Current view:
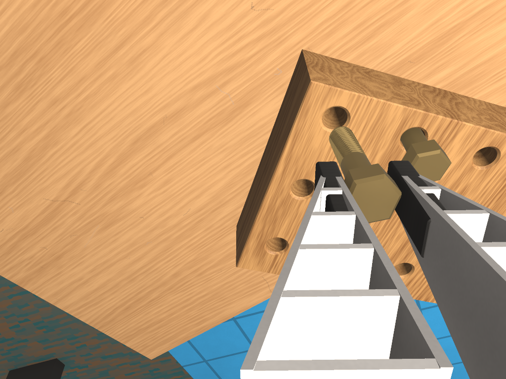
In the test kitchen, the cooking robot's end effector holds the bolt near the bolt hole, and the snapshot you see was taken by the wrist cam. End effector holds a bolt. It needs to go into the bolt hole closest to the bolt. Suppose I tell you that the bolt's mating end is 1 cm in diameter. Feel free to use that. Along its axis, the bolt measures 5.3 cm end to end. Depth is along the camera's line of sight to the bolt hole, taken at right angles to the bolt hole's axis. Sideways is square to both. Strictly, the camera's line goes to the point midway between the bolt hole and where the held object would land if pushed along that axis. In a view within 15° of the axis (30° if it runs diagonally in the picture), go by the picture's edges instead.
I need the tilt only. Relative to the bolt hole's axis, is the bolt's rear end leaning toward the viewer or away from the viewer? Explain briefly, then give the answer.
Leading end at [341, 137]
50 mm back along its center line: [370, 196]
If it were straight, that would be at [368, 222]
The difference has a component of 22.4 px toward the viewer
At about 2.37 px/mm, that's 22.4 / 2.37 = 9.5 mm
Its rear end leans asin(9.5 / 50) = 11° that way, so its leading end points away from the viewer
Answer: Toward
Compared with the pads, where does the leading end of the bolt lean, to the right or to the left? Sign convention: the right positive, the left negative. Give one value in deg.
0
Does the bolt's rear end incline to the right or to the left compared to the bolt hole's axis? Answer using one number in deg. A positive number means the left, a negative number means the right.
-3
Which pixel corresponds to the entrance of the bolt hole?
[335, 119]
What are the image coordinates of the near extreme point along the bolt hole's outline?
[331, 108]
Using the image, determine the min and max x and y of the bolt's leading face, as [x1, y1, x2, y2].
[329, 126, 353, 148]
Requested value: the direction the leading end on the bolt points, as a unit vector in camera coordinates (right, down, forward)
[0.00, -0.46, 0.89]
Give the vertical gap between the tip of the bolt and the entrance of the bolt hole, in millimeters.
13.9
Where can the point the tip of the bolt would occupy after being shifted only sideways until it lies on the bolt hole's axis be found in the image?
[340, 137]
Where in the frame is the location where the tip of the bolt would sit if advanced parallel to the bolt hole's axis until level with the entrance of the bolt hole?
[335, 119]
